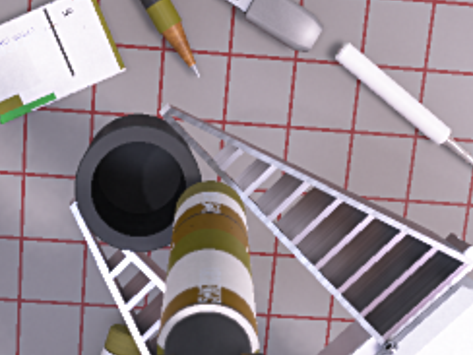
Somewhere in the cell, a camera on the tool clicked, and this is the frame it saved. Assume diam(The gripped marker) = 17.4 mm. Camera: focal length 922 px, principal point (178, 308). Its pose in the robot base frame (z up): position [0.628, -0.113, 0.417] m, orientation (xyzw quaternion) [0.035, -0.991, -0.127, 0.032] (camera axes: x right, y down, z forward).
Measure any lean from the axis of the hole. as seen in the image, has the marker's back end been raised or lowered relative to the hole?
it's been lowered.
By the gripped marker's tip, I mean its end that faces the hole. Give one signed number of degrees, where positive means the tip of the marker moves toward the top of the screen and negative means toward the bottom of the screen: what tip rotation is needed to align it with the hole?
-7
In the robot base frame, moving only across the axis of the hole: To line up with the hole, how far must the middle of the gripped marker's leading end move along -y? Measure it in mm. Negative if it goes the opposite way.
4
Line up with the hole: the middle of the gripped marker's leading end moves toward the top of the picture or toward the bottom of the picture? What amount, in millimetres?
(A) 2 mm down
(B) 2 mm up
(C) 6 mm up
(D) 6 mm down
C
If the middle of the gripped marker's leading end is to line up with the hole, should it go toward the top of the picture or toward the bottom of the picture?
up
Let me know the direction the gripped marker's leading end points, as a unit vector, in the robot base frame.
[-0.08, -0.15, -0.99]
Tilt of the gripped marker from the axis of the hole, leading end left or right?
right
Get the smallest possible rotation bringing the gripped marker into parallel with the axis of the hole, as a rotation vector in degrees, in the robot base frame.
[8, -4, 0]
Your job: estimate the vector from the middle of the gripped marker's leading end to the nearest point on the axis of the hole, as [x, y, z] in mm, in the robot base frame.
[18.2, -4.4, -0.2]
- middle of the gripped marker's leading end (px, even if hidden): (210, 213)
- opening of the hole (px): (138, 189)
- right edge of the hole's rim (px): (186, 189)
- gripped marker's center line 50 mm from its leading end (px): (208, 286)
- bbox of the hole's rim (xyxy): [91, 141, 186, 236]
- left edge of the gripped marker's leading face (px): (179, 213)
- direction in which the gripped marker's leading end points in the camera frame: [0.04, -0.39, 0.92]
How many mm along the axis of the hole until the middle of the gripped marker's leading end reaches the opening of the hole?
Can't tell exactly when looking along the axis: probably 0 to 20 mm. A look from the side would settle it.
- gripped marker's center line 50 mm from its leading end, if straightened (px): (228, 256)
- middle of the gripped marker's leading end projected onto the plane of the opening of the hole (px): (209, 212)
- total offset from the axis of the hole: 19 mm
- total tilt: 8°
